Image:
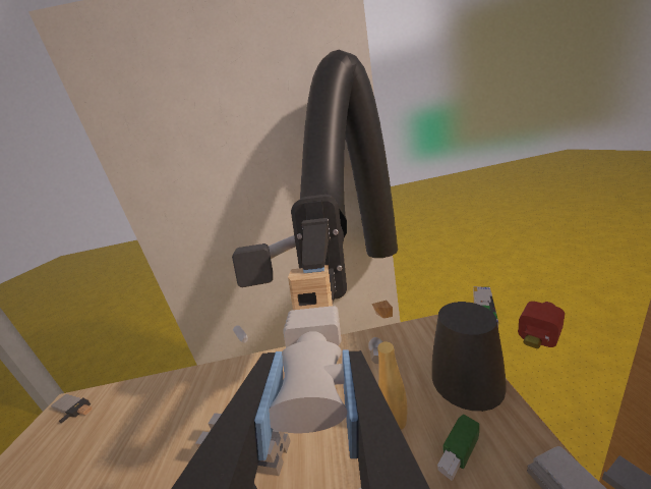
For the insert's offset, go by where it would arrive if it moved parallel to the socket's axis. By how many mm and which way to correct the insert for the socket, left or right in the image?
4.6 mm left
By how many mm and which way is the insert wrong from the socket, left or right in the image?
4.6 mm right
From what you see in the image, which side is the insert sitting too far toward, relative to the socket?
The right
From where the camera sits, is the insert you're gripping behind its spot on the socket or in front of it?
In front
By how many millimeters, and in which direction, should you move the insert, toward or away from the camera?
1.1 mm away from the camera
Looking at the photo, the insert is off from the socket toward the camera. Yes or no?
Yes
